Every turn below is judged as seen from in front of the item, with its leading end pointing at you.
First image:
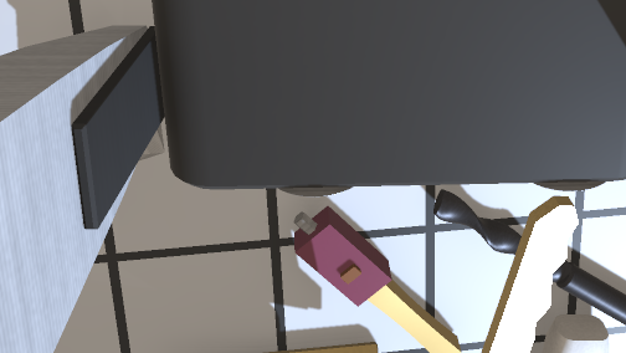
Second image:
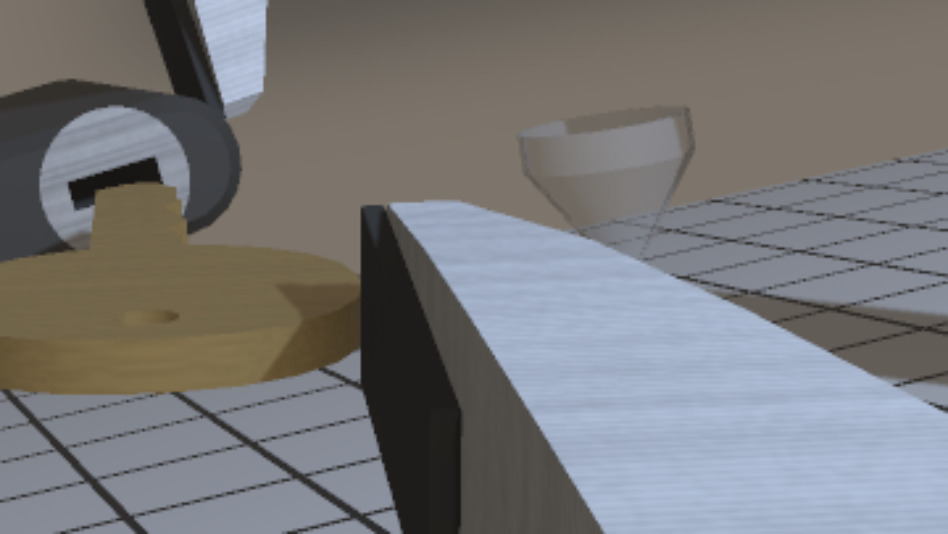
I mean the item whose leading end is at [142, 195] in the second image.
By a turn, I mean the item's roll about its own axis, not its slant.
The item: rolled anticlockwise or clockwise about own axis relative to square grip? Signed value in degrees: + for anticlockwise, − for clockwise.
0.0
